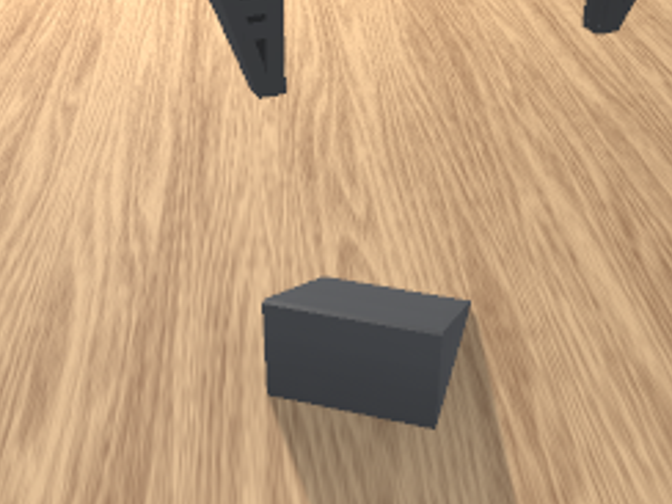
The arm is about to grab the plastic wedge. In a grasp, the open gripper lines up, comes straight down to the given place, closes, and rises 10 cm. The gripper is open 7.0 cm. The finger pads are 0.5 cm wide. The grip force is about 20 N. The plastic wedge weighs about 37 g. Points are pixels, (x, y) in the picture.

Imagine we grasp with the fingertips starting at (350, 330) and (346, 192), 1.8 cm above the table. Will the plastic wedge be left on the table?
Yes.
